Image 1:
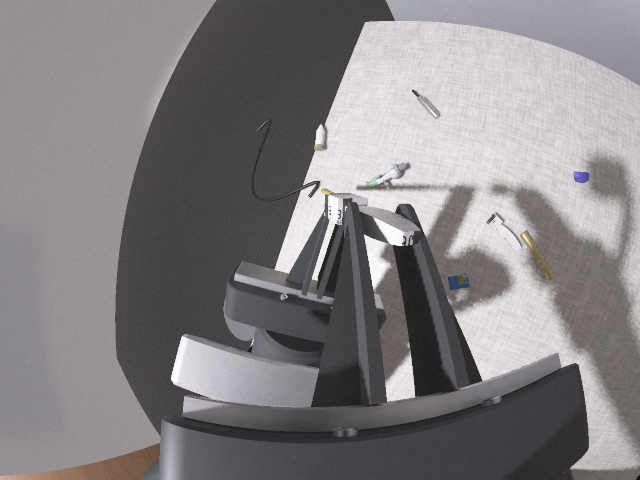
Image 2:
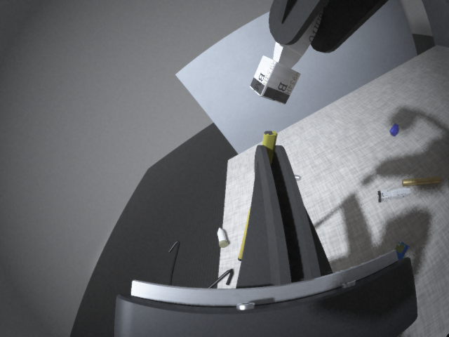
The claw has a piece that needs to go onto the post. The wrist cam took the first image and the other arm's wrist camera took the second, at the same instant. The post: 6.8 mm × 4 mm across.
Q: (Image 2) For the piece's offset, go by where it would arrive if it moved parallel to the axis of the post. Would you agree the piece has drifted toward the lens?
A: Yes
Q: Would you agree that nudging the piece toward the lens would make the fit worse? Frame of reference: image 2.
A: Yes
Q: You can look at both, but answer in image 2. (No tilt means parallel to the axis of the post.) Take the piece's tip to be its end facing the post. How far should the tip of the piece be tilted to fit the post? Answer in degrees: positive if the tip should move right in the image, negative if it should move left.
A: +18°
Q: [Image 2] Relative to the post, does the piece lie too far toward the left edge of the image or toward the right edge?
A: It lies too far toward the left edge.
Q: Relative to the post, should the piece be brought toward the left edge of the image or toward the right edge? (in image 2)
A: It should be brought toward the right edge.
